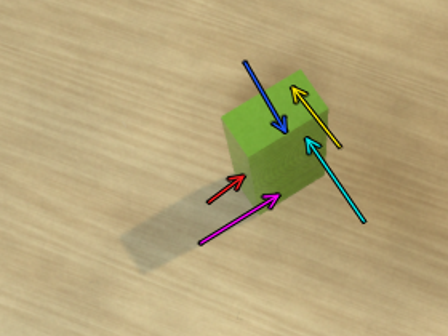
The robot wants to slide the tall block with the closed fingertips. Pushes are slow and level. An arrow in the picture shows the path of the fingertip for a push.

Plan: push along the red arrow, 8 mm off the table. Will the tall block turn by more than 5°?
Yes.
